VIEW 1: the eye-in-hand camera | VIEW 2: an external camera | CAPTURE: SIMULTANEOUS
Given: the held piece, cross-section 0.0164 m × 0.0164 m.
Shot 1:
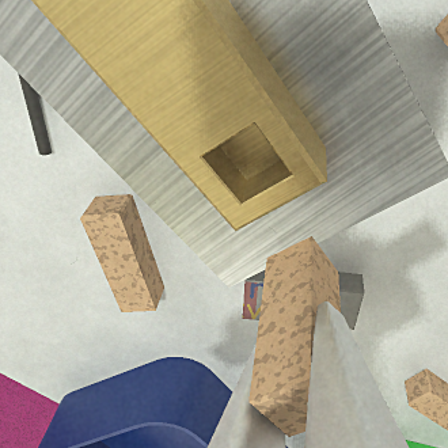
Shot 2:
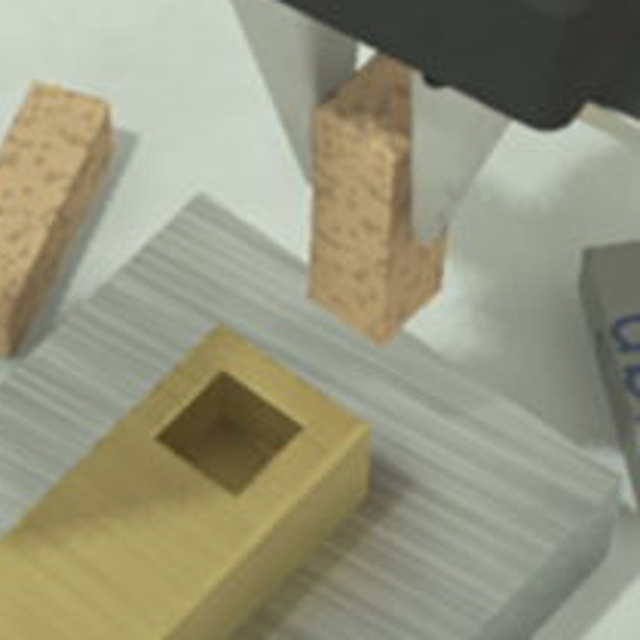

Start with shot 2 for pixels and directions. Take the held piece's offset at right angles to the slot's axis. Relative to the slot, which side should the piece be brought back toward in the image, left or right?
Left
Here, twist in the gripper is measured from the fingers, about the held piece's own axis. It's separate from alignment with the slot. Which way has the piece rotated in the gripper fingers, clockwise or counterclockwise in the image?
Clockwise
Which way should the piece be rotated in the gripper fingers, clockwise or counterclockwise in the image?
Counterclockwise
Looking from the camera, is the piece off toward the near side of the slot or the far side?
Far side
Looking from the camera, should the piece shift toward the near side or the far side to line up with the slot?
Near side
